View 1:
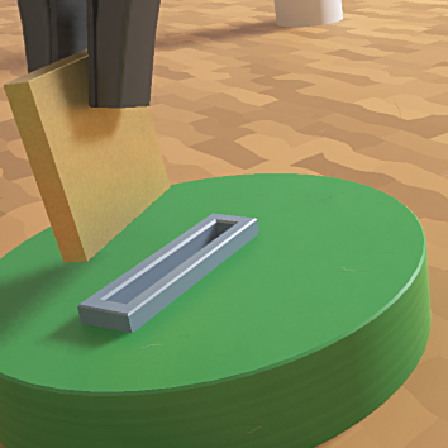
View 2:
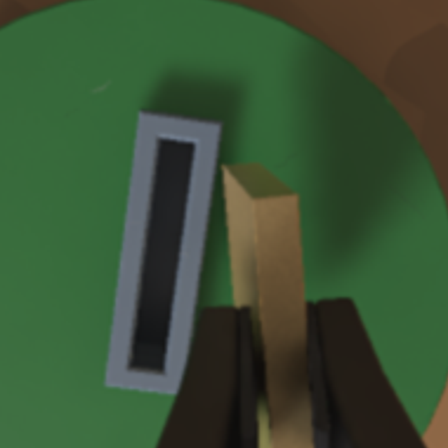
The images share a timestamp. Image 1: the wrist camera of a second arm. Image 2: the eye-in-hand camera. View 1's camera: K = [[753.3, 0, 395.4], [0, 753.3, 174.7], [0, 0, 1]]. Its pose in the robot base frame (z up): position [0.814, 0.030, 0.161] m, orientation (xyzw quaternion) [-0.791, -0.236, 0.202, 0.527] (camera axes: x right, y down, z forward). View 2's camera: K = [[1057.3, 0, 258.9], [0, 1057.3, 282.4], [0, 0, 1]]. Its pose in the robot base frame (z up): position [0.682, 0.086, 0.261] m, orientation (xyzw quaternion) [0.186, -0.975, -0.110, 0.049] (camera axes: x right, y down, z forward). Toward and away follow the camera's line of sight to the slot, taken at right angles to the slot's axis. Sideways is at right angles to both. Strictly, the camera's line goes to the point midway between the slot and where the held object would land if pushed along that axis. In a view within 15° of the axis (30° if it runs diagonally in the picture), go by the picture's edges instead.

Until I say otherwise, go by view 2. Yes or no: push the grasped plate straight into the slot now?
No. Tilt the grasped plate's back end 4° left, pivoting on its leading end. Roll it 13° clockwise, as seen from its back end. Move the grasped plate 14.8 mm left and 3.2 mm up in the image. Then push it straight in.
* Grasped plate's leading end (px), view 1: (122, 221)
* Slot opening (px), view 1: (175, 257)
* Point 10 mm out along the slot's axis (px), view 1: (168, 218)
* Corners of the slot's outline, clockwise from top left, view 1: (103, 298), (215, 220), (235, 222), (126, 302)
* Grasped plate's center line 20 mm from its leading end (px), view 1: (98, 143)
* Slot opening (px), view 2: (162, 258)
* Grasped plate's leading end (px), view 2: (250, 284)
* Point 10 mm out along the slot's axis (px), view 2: (160, 271)
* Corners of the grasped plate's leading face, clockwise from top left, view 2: (223, 165), (258, 162), (276, 397), (242, 401)
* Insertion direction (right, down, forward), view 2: [-0.06, -0.23, 0.97]
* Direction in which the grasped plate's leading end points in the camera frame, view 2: [-0.12, -0.21, 0.97]
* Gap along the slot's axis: 7.0 mm
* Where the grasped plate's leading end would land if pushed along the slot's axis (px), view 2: (248, 275)
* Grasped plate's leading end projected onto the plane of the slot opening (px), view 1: (128, 247)
